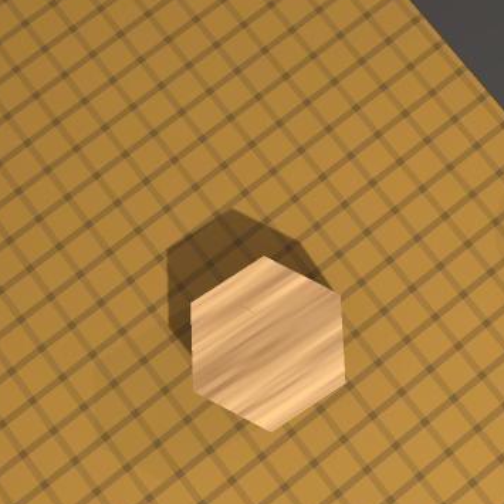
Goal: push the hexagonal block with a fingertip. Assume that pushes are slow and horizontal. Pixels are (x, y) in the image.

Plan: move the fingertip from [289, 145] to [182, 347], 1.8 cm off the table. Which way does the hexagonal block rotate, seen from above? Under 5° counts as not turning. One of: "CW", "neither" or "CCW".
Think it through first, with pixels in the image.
In the image, it goes mostly down.
The center of mass is at [271, 340].
The push's line passes left of the center of mass.
Pushing down, left of the center of mass, turns it counterclockwise.
Answer: CCW
